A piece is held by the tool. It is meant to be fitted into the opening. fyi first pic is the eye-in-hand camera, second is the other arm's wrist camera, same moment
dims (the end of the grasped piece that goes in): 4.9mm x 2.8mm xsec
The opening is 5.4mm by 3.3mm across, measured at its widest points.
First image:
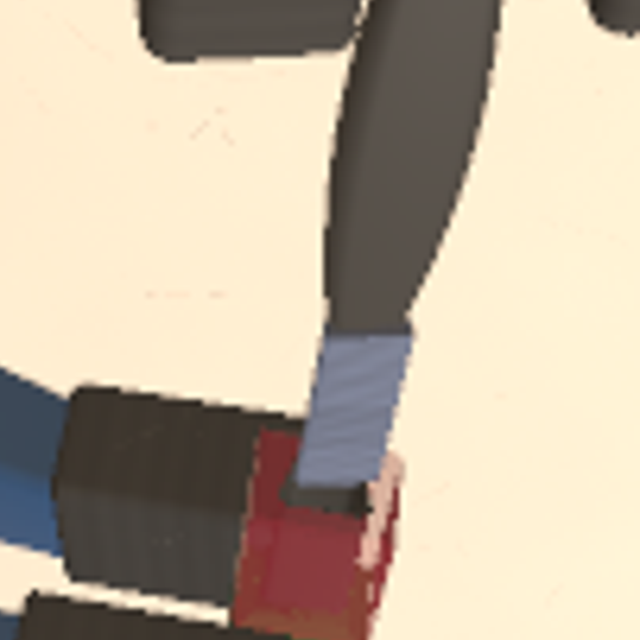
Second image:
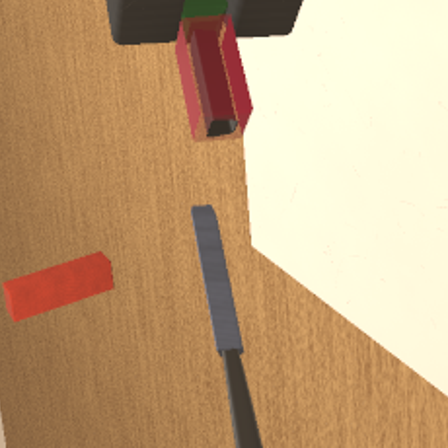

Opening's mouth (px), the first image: [327, 485]
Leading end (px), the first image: [332, 465]
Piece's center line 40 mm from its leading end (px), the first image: [425, 48]
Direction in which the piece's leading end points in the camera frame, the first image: [0.06, 0.64, 0.77]
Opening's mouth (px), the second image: [222, 128]
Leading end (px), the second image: [203, 209]
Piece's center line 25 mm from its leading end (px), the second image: [247, 436]
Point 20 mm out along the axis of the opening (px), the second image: [256, 284]
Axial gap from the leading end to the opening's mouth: 11 mm
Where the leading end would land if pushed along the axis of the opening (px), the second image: [187, 129]
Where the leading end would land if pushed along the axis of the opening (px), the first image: [313, 551]
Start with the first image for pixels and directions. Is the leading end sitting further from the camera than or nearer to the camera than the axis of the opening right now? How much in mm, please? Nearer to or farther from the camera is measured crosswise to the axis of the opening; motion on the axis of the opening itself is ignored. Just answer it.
Nearer, 5 mm
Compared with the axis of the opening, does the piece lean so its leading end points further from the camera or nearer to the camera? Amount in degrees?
0 degrees
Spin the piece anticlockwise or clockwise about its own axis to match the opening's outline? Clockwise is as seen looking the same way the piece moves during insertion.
Clockwise
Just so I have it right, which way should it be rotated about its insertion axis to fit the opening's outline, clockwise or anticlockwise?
Clockwise
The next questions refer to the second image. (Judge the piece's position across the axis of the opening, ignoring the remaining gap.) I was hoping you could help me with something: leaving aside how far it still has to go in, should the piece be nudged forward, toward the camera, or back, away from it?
back
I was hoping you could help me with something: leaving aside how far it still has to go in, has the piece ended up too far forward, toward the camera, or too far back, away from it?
forward
